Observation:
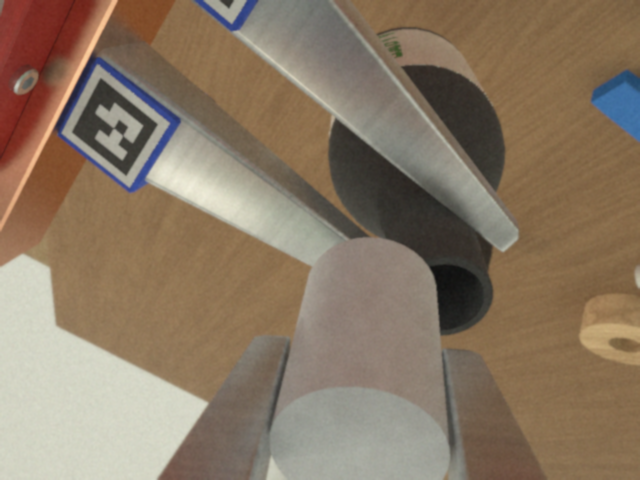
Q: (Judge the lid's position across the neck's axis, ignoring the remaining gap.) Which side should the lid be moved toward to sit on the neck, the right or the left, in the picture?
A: right
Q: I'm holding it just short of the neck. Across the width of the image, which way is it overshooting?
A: To the left.
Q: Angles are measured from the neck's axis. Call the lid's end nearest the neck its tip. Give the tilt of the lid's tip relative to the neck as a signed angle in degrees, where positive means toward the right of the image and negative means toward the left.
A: +3°
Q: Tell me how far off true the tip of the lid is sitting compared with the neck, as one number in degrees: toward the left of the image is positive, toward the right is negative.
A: -3°
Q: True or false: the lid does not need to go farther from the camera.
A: False
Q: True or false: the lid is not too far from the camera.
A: True
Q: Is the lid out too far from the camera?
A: No
